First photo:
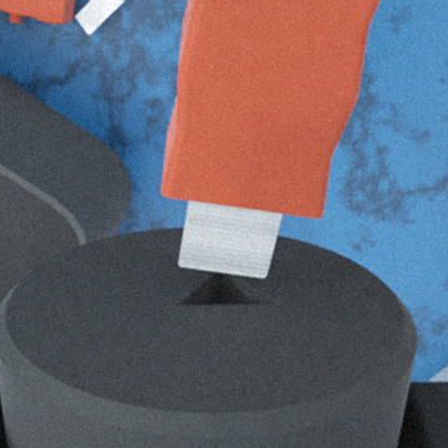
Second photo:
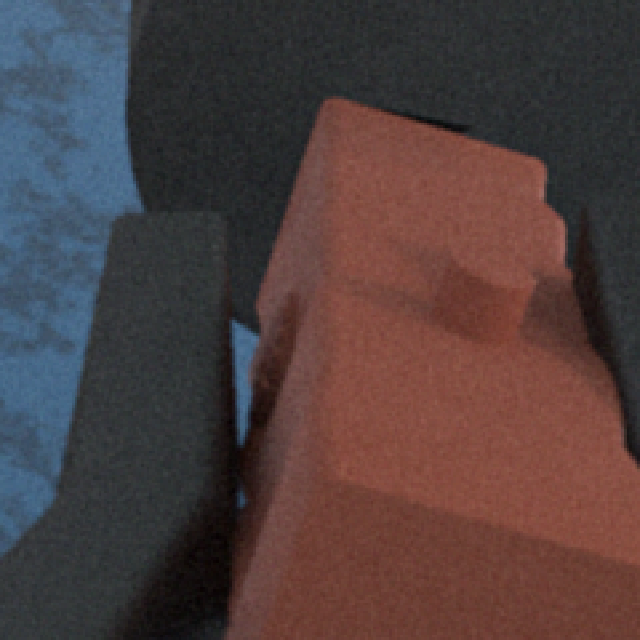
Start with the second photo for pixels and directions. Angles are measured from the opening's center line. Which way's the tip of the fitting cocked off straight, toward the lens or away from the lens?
Away
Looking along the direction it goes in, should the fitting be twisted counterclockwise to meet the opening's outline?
Yes.
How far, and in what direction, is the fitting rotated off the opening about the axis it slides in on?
3.8 degrees clockwise
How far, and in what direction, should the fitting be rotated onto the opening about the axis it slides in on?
3.8 degrees counterclockwise
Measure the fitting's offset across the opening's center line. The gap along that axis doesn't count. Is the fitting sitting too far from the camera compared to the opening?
Yes
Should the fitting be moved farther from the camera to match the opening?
No
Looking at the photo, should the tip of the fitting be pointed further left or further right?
It should be pointed further left.
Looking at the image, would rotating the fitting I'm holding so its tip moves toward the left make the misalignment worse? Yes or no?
No
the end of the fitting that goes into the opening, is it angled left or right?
right
